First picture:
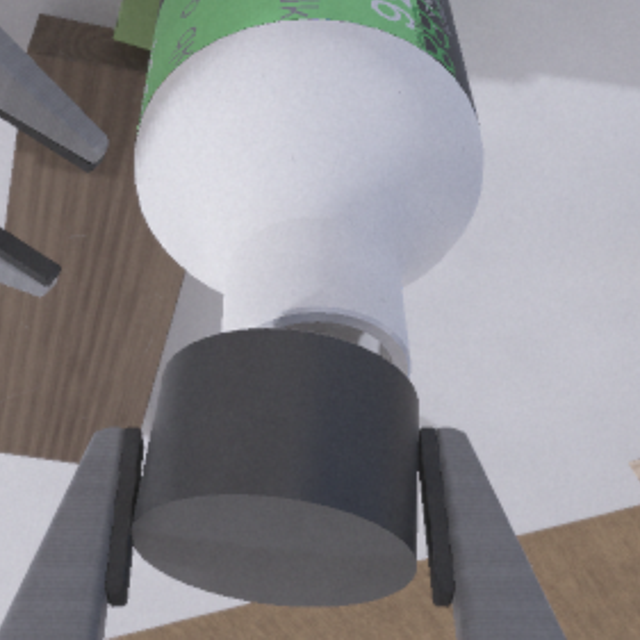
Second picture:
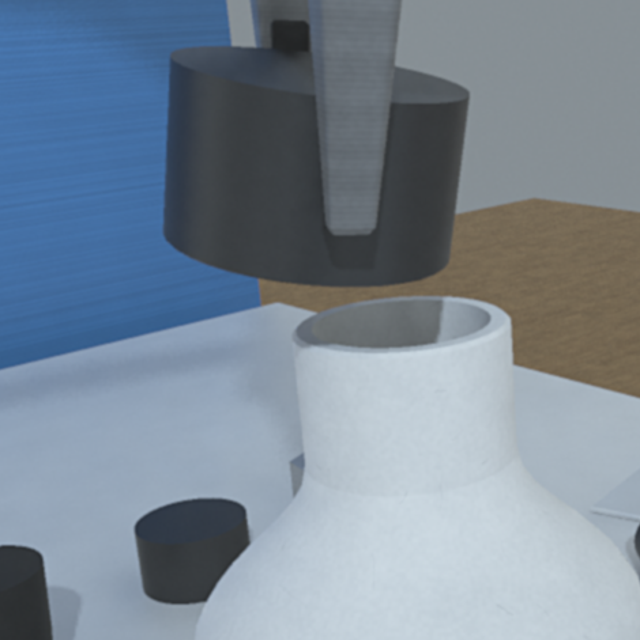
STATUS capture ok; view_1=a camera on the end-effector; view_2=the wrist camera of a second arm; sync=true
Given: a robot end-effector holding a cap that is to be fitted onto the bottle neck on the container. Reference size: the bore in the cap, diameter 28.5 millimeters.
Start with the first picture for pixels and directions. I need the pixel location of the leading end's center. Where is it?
(289,395)
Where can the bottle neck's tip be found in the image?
(315,374)
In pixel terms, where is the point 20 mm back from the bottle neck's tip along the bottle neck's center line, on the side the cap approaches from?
(319,502)
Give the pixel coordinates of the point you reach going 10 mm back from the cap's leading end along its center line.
(281,471)
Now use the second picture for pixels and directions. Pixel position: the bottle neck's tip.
(402,322)
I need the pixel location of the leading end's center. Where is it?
(310,243)
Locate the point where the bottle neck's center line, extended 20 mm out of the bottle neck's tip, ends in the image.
(390,163)
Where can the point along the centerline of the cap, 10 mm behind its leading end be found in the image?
(317,160)
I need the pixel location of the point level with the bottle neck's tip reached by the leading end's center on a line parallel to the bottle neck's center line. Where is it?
(319,341)
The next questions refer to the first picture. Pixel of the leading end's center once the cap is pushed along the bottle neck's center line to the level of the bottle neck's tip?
(288,322)
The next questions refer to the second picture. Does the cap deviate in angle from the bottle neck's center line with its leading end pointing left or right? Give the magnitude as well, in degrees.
10 degrees left
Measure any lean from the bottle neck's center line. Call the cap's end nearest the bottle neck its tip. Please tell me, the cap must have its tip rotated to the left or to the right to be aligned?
To the right.
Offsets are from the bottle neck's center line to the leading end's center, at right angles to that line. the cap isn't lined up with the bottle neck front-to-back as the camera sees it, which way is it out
forward, toward the camera
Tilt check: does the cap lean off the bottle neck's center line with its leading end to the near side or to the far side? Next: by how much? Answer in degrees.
4 degrees to the far side
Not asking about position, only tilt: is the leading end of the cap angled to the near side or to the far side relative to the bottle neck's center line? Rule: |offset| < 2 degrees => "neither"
Far side
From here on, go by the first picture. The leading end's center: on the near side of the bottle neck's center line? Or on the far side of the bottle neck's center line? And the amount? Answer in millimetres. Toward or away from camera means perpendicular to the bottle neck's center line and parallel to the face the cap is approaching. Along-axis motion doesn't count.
11 mm to the near side
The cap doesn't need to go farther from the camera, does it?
Yes, it does.
